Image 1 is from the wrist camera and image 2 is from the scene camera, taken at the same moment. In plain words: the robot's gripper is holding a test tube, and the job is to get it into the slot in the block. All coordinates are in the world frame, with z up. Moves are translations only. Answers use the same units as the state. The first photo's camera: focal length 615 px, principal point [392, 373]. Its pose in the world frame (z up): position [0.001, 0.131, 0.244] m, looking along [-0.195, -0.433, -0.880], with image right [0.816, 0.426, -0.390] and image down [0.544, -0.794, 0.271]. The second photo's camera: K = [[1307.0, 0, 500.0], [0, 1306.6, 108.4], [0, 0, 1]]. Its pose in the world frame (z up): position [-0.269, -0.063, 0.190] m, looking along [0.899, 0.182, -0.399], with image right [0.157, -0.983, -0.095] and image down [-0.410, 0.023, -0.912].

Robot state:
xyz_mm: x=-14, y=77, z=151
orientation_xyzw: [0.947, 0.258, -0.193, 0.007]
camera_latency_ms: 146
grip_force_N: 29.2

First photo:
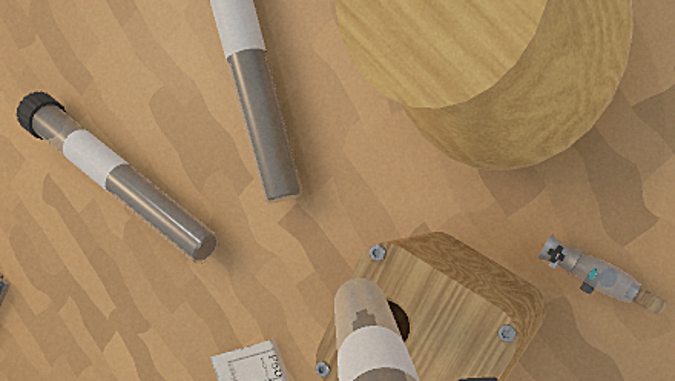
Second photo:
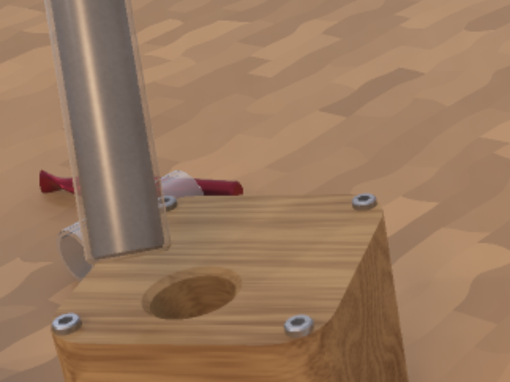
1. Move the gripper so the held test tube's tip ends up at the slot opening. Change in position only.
x=8, y=-8, z=-13
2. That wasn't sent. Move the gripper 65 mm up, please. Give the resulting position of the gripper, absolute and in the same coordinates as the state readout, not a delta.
x=-14, y=77, z=216
